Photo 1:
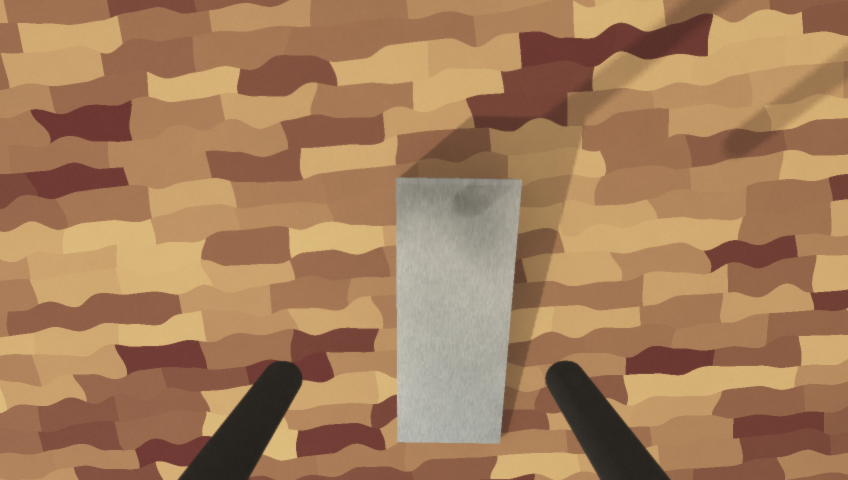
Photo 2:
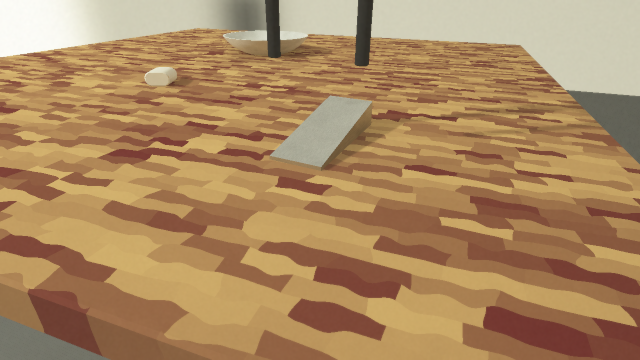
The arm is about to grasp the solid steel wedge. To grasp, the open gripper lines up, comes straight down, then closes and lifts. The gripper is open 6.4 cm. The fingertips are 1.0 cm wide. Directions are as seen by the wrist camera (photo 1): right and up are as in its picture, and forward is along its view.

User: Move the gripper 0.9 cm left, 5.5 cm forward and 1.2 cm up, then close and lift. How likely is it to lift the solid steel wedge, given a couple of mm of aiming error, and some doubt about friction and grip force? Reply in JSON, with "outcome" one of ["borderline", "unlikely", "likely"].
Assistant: {"outcome": "unlikely"}

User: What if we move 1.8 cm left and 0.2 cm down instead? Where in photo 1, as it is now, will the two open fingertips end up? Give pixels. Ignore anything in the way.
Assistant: (235, 385) and (476, 385)

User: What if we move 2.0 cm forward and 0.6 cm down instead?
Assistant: (320, 376) and (527, 376)
